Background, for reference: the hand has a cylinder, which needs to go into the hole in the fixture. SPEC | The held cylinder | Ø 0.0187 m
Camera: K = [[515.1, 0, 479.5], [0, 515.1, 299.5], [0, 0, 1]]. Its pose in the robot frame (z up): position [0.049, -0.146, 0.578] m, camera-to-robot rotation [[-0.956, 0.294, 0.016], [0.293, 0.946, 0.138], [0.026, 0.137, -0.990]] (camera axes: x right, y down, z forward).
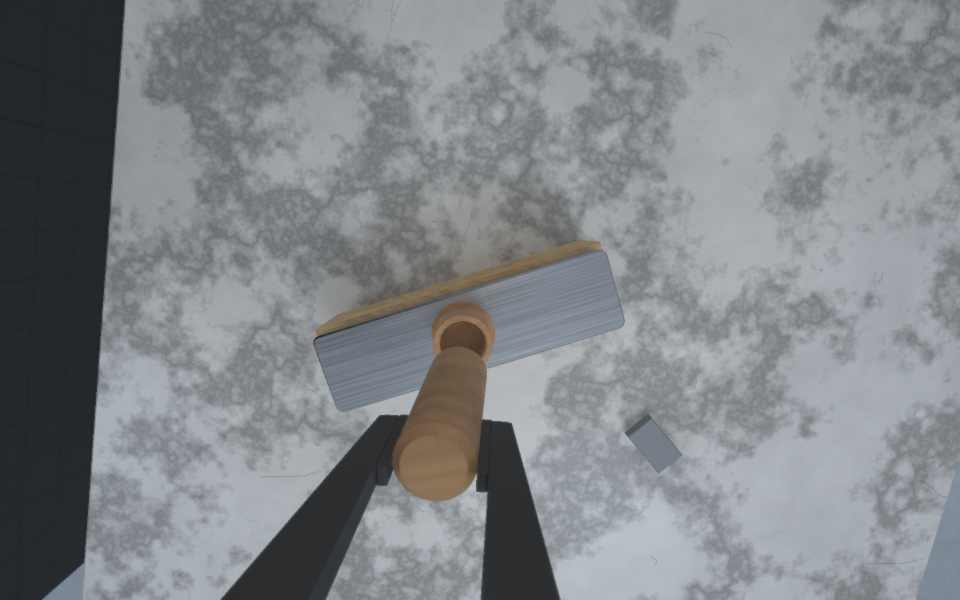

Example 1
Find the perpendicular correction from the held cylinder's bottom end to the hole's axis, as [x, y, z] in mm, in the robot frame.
[-0.9, 0.6, 0.0]
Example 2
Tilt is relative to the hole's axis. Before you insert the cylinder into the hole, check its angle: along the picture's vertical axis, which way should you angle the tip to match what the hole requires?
Down
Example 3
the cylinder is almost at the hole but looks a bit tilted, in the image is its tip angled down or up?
its tip is angled up.
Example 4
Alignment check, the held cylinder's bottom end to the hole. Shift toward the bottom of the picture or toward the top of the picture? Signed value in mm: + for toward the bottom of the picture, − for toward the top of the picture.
+0.4
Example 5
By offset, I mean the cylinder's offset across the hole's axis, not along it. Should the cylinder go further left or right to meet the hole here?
right
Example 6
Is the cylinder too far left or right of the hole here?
left
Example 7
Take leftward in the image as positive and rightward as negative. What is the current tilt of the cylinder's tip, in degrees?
-4.3°
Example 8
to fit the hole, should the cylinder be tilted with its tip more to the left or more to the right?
left
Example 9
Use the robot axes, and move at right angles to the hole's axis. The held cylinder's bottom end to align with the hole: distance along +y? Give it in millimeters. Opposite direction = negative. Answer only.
+0.6
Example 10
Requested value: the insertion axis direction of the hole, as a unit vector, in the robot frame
[0.00, 0.00, -1.00]
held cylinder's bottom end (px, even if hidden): (458, 372)
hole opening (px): (462, 344)
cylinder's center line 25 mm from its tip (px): (450, 402)
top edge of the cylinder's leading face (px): (458, 350)
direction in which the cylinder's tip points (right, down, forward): [0.05, -0.20, 0.98]
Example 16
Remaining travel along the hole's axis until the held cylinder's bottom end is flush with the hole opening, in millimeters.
Hard to tell when looking along the axis: roughly 31 to 53 mm. A side view would settle it.
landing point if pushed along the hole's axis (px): (460, 343)
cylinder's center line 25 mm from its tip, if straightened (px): (457, 396)
